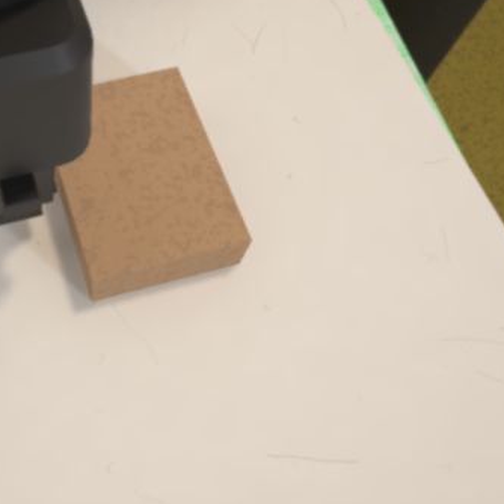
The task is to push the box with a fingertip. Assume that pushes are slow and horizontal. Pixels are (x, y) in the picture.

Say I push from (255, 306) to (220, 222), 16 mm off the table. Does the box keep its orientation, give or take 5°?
No
